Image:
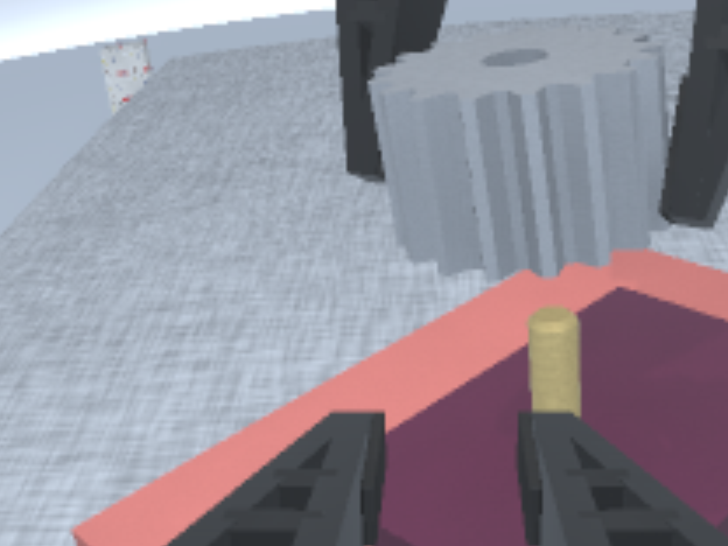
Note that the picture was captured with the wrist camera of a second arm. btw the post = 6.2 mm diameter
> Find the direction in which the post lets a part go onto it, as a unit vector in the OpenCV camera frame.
[0.09, 0.84, 0.53]
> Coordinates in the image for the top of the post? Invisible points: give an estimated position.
[552, 314]
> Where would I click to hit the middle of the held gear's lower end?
[534, 219]
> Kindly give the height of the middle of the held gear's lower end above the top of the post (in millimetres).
12.3 mm
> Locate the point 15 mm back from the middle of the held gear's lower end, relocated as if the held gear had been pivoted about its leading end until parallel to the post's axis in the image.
[527, 94]
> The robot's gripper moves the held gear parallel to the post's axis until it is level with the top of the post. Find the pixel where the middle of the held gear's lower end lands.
[540, 314]
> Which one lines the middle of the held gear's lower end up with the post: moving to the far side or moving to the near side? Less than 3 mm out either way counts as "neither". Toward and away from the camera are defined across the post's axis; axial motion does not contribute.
neither
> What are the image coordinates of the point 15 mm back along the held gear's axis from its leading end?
[519, 94]
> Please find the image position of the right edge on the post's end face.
[570, 313]
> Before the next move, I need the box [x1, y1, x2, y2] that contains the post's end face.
[534, 305, 570, 322]
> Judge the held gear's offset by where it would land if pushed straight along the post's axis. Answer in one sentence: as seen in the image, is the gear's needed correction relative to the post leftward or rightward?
Its needed correction is rightward.
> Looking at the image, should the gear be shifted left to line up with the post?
No
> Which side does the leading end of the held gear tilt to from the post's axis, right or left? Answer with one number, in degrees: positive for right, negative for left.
3
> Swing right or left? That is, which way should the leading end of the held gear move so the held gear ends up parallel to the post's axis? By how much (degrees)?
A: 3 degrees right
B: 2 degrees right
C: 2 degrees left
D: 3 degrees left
D
